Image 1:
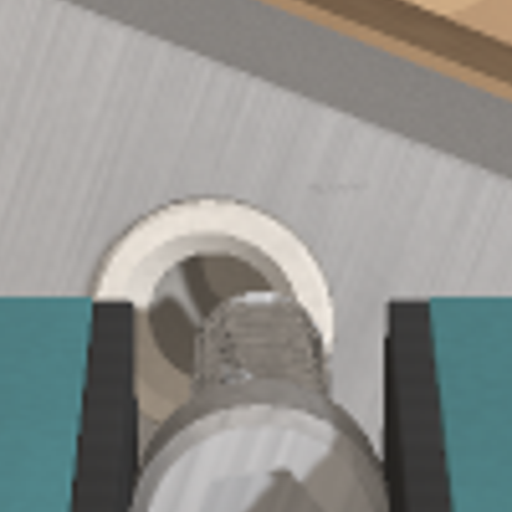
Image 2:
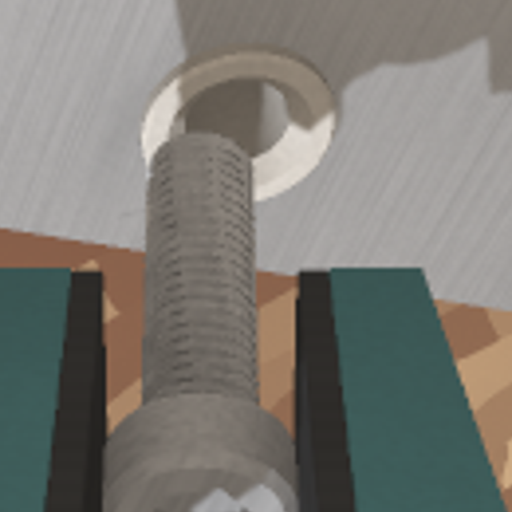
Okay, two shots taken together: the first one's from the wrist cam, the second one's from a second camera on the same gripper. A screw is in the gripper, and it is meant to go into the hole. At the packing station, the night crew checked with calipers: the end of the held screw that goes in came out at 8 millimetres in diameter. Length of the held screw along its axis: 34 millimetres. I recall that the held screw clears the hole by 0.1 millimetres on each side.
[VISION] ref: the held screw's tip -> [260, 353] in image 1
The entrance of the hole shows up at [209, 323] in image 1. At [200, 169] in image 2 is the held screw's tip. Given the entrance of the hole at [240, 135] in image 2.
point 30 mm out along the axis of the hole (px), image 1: [105, 455]
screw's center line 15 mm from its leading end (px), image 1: [260, 423]
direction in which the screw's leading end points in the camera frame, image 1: [0.00, -0.27, 0.96]
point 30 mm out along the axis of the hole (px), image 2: [317, 427]
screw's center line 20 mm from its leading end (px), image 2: [200, 363]
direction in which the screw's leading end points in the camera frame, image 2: [0.00, -0.72, 0.70]
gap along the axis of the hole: 4 mm
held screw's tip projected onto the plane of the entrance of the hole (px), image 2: [191, 133]
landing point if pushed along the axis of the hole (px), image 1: [271, 337]
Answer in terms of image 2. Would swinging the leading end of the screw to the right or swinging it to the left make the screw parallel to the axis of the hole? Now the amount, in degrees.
8.6° left
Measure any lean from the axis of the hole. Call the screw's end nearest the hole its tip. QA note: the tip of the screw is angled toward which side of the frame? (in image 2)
Right
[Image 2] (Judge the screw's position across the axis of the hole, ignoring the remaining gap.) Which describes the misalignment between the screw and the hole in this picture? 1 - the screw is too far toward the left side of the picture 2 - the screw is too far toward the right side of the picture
1
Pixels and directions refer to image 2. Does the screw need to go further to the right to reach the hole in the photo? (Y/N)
Y
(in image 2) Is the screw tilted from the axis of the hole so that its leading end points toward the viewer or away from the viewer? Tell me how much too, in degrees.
2.8° away
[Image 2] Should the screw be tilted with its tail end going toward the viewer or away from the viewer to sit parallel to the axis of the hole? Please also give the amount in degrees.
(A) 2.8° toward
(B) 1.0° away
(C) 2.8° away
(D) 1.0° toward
C
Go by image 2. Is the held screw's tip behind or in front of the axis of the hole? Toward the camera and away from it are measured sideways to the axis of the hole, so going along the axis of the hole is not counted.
in front
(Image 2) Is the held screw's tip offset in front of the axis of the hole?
yes
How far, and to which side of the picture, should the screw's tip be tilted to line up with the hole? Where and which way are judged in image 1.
9.0° to the right
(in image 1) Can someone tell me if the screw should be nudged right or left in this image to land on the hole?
It should be nudged left.
